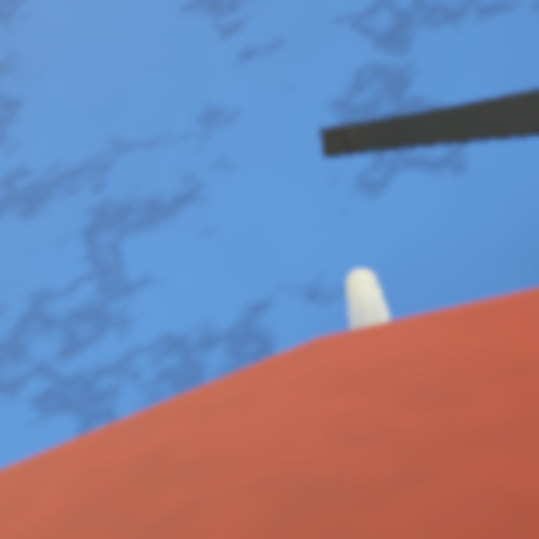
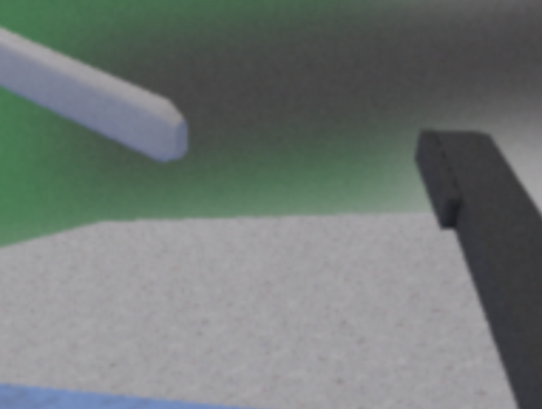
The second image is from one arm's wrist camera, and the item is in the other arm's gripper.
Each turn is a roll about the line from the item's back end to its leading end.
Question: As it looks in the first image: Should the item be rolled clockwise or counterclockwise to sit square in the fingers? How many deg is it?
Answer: Clockwise, 8°
